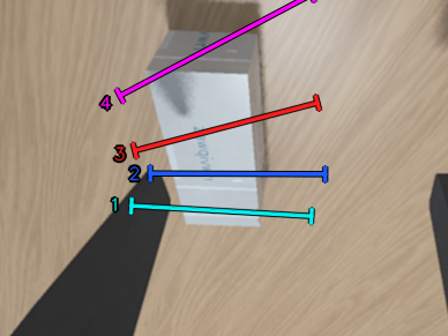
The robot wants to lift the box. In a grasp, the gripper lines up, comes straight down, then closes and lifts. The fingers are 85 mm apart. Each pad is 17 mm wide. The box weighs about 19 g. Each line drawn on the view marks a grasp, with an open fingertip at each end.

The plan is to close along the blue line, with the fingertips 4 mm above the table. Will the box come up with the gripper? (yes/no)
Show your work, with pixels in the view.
Open fingertips: [150, 173] and [325, 174]
Way in: clear.
The fingers overlap it by 21 mm from their tips.
Width at the pads: 33 mm
Once gripped, the pads press on it head-on.
Weight: about 19 g
Center of mass: [218, 137], 34 mm horizontally from the middle of where it's gripped
The pads can hold that.
Answer: yes
